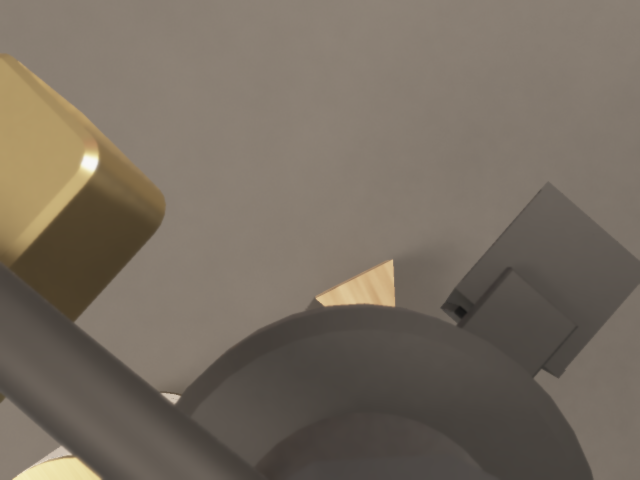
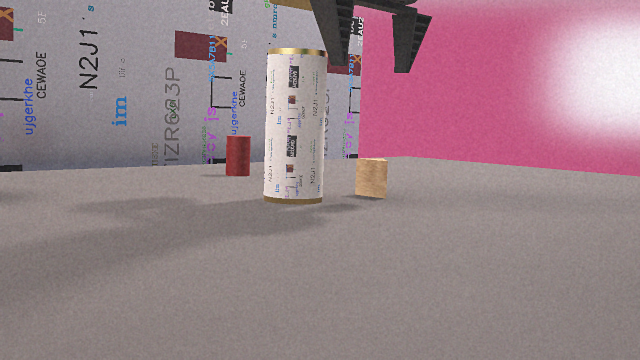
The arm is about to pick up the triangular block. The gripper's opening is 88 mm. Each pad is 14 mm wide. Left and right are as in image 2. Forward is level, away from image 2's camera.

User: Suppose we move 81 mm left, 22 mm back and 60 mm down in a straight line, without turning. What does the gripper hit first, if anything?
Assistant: The can
